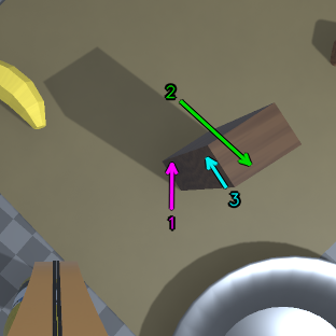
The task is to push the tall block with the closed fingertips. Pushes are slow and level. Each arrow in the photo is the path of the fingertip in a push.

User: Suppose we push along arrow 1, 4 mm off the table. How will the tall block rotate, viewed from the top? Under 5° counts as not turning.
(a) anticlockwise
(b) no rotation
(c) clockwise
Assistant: c
